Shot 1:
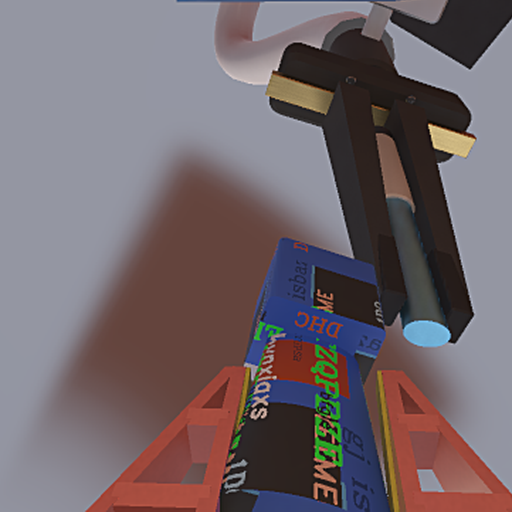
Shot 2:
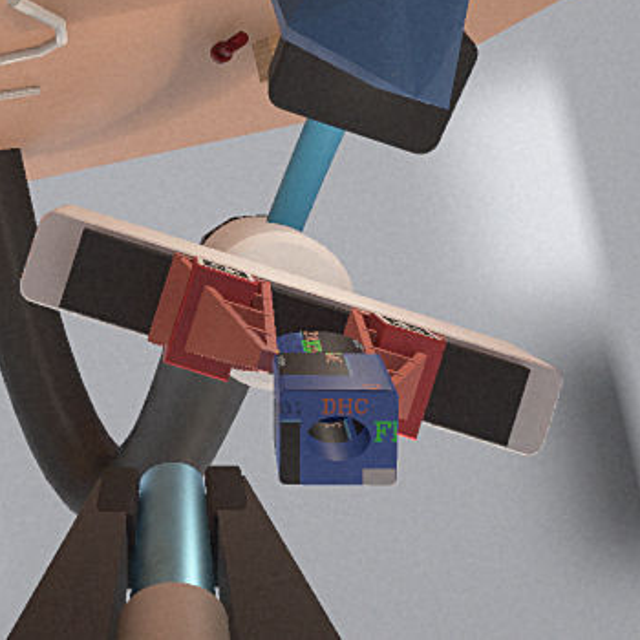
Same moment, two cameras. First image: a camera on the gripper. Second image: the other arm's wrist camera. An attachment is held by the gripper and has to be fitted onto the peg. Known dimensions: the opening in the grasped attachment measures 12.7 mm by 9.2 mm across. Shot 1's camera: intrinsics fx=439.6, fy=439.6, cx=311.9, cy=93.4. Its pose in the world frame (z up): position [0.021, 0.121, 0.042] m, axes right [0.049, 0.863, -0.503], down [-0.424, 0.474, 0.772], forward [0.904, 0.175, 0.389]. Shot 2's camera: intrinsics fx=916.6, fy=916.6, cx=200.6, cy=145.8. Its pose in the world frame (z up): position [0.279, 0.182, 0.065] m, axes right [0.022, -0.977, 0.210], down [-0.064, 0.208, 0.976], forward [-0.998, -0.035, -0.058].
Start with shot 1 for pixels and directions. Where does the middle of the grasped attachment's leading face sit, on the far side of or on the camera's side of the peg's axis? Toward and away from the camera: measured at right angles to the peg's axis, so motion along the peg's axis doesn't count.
camera's side

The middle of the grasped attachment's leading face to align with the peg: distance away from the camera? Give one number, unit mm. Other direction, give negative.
22

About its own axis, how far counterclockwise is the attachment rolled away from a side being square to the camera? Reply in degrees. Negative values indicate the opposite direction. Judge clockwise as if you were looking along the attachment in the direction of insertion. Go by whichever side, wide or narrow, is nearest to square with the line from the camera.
-17

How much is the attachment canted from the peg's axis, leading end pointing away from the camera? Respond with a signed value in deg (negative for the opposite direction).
9

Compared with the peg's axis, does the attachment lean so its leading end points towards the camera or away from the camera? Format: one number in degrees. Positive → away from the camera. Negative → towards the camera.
9

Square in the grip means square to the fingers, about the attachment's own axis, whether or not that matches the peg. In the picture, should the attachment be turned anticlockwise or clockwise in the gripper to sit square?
anticlockwise

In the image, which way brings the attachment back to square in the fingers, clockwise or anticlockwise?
anticlockwise

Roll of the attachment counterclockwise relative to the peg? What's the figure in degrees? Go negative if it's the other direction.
0

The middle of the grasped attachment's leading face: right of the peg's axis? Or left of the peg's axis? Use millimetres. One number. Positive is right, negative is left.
-26

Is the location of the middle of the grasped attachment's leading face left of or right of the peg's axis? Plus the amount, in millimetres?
left, 26 mm
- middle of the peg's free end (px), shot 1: [426, 334]
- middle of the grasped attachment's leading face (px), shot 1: [314, 285]
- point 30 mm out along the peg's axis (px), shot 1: [461, 472]
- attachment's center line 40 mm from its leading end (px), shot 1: [308, 463]
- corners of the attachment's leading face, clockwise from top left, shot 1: [280, 234], [376, 265], [347, 333], [255, 304]
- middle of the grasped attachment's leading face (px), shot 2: [338, 438]
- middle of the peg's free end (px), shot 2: [172, 485]
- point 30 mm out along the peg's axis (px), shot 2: [171, 437]
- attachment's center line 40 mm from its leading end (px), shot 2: [317, 363]
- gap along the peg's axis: 2 mm
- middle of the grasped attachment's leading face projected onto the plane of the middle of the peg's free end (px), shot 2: [340, 441]
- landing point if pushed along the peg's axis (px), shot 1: [315, 278]

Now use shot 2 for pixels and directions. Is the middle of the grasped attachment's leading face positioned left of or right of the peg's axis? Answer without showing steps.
right

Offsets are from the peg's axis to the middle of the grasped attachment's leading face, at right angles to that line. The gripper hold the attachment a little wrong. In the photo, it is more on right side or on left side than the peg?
Right side
